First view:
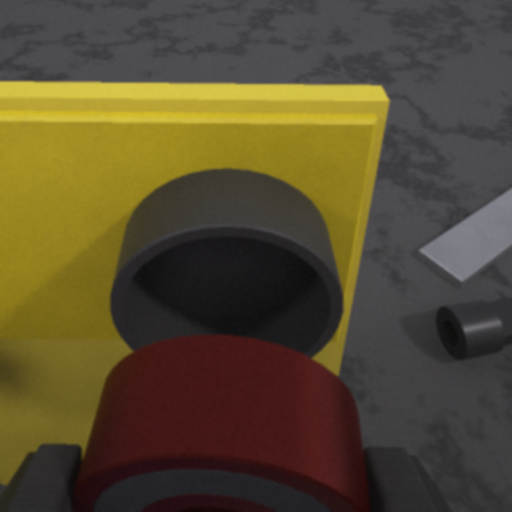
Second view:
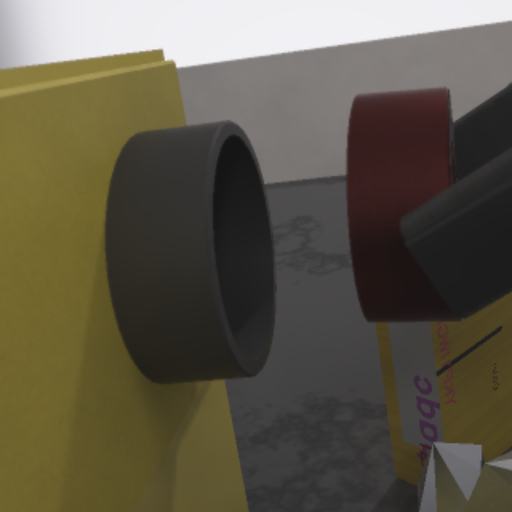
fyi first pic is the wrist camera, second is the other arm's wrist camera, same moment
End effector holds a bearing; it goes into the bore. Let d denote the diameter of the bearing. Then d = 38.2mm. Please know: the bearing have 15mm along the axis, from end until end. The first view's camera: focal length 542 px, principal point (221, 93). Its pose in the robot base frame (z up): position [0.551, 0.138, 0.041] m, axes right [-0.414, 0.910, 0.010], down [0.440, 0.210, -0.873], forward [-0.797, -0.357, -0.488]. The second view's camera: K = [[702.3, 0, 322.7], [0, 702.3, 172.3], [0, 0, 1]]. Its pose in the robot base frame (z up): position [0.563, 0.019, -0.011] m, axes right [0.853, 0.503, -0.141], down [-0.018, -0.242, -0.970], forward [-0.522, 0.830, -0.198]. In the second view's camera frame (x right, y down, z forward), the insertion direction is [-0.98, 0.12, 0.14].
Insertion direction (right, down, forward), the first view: [0.00, -0.49, 0.87]
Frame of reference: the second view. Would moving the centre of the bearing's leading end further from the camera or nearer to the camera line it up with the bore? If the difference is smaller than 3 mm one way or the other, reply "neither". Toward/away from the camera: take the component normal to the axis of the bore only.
neither
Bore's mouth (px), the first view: (226, 313)
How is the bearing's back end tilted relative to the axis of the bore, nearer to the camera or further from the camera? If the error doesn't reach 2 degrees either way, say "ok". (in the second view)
Nearer
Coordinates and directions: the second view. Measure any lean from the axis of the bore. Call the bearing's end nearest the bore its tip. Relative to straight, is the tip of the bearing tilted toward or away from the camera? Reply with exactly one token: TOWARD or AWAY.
AWAY
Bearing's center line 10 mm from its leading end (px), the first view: (222, 490)
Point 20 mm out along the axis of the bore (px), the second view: (361, 233)
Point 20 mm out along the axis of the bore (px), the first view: (227, 421)
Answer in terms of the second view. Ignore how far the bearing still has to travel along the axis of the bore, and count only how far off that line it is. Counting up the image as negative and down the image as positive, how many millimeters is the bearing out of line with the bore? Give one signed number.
-4.4 mm
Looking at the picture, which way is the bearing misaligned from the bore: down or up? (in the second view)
Up
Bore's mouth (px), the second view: (247, 245)
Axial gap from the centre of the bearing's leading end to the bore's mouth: 21.6 mm
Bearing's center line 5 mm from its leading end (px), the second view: (396, 205)
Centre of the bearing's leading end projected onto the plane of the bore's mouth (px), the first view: (227, 296)
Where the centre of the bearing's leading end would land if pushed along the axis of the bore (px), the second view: (243, 220)
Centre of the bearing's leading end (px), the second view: (367, 207)
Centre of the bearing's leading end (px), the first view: (228, 414)
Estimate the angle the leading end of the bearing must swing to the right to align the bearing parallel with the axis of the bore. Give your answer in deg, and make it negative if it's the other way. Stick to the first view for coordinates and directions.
-5
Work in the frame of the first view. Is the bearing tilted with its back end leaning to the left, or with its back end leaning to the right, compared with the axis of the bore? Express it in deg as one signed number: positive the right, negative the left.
-5
